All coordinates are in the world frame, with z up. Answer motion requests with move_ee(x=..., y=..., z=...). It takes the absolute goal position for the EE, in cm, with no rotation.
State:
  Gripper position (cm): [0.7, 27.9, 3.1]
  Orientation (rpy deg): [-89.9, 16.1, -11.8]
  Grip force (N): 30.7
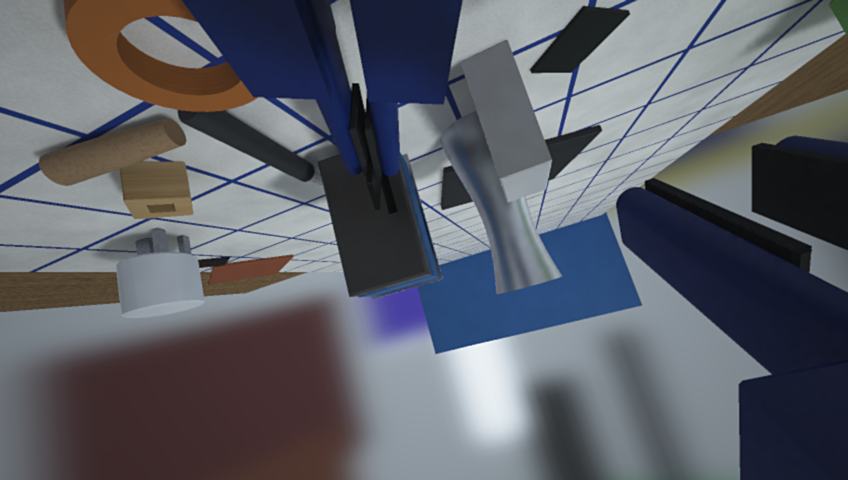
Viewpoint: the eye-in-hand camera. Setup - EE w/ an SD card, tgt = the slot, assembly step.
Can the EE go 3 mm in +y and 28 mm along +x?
move_ee(x=3.5, y=28.2, z=3.1)
